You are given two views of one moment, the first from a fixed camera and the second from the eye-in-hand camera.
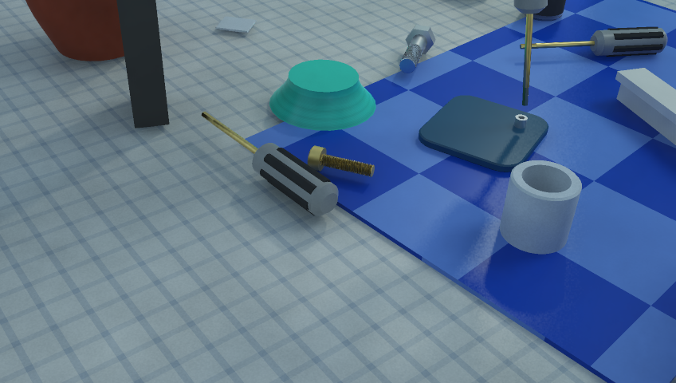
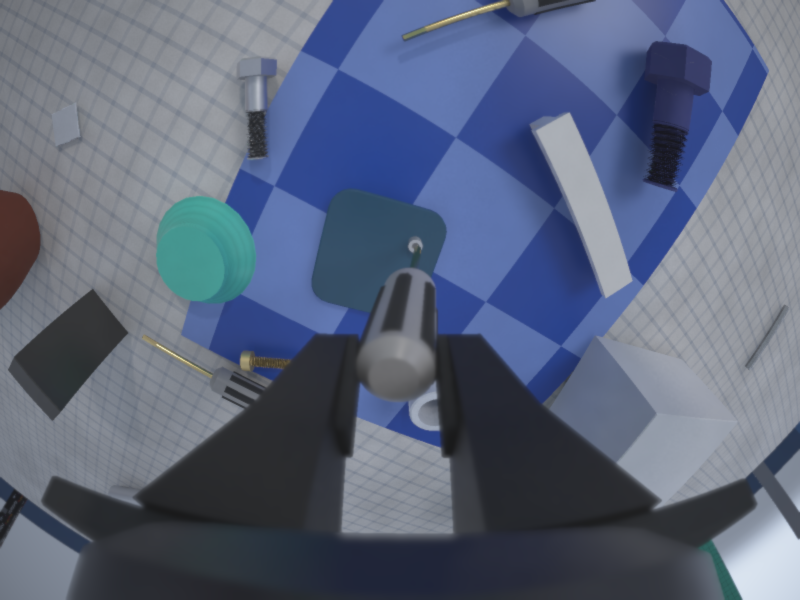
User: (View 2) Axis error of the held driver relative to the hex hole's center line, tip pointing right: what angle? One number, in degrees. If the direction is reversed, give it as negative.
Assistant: 6
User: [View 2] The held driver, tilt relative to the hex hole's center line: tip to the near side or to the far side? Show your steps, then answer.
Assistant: Tip at (417, 248)
50 mm back along its center line: (410, 290)
If it were straight, that would be at (432, 303)
The difference has a component of 16.4 px to the near side
At about 2.9 px/mm, that's 16.4 / 2.9 = 5.7 mm
Its rear end leans asin(5.7 / 50) = 7° that way, so its tip points to the far side
=> Far side
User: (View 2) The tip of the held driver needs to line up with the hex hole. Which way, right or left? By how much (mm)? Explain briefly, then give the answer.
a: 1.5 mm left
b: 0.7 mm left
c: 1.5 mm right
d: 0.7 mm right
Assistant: Tip at (417, 248), hex hole at (415, 246)
Gap along the axis ≈ 6.9 mm
Pushed straight in, it lands at (416, 243)
Its miss has a component of 1.6 px right
Scale that way ≈ 2.24 px/mm
Offset = 1.6 / 2.24 = 0.7 mm
=> b
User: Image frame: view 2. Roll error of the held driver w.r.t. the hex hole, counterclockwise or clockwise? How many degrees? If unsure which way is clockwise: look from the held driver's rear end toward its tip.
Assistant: Can't tell exactly from this view: somewhere between 6 degrees clockwise and 29 degrees counterclockwise. I'd look again from closer, or from another side.
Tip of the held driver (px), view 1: (524, 104)
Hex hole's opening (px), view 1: (521, 117)
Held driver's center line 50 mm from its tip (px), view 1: (530, 8)
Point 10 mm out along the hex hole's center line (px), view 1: (525, 100)
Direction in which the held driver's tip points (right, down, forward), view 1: [0.07, 0.87, 0.49]
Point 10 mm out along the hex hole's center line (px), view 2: (417, 254)
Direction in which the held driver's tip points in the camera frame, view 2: [0.09, -0.38, 0.92]
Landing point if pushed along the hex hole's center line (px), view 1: (522, 116)
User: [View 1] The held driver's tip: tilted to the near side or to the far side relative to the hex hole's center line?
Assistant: Near side
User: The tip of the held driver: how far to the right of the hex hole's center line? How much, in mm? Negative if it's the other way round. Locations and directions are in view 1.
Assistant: 0.4
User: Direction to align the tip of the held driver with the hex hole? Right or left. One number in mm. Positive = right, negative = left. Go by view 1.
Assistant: -0.4
